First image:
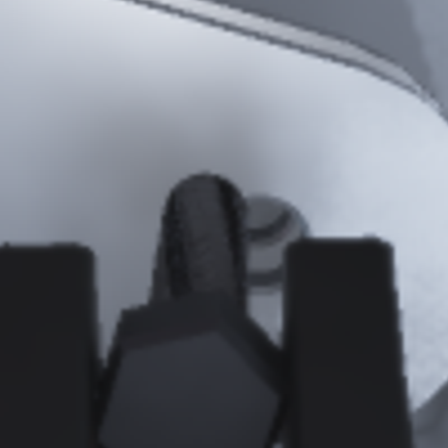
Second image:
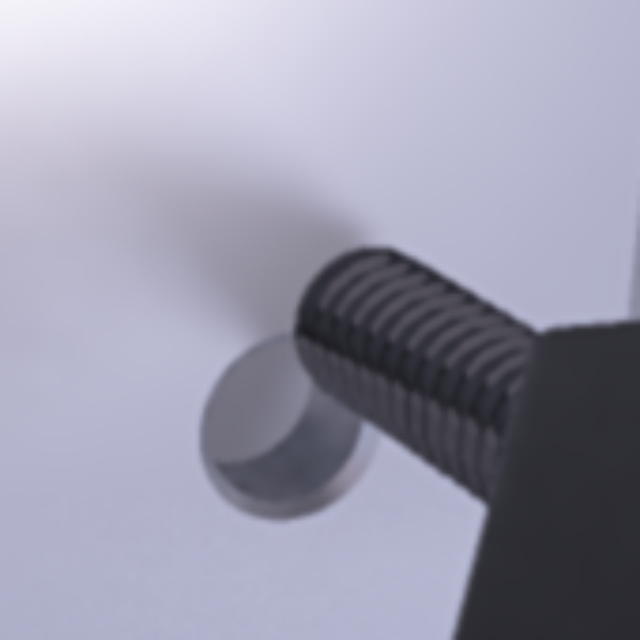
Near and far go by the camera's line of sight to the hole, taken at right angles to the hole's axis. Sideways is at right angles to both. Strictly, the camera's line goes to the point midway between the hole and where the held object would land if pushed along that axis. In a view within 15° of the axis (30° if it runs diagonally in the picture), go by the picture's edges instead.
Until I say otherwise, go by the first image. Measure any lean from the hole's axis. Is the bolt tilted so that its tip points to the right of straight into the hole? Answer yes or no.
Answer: yes
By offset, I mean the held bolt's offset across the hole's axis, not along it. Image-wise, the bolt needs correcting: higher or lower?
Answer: Lower
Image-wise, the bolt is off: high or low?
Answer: High
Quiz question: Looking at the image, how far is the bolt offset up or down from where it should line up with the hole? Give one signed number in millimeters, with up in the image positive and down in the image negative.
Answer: +2.8 mm
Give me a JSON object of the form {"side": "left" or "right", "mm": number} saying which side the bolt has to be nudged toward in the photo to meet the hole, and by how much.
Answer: {"side": "right", "mm": 3.9}
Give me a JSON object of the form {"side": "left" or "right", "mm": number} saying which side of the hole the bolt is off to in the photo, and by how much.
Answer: {"side": "left", "mm": 3.9}
